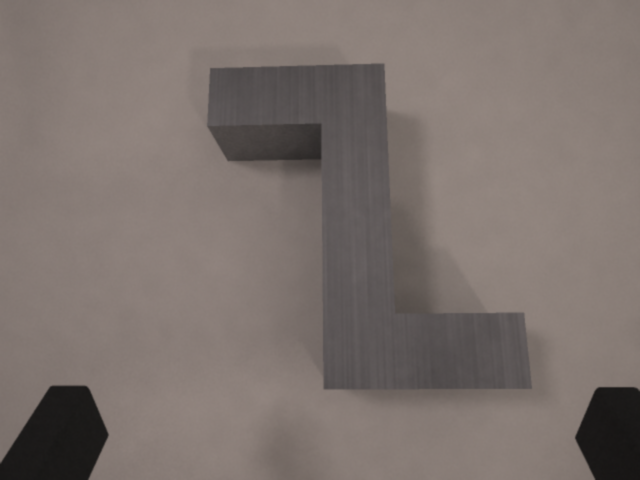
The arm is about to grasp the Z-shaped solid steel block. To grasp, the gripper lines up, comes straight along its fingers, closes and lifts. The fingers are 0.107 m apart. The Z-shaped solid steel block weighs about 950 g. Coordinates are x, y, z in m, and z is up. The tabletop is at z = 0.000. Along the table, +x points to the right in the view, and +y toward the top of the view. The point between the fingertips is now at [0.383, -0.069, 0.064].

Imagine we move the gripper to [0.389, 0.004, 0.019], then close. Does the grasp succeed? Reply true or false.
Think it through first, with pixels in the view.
Open fingertips: [201, 176] and [508, 172]
Their height above the table: 0.019 m
Way in: clear.
The fingers overlap it by 0.024 m from their tips.
Width at the pads: 0.021 m
Once gripped, the pads press on it head-on.
Weight: about 950 g
Center of mass: [354, 225]
The pads can hold that.
Answer: true
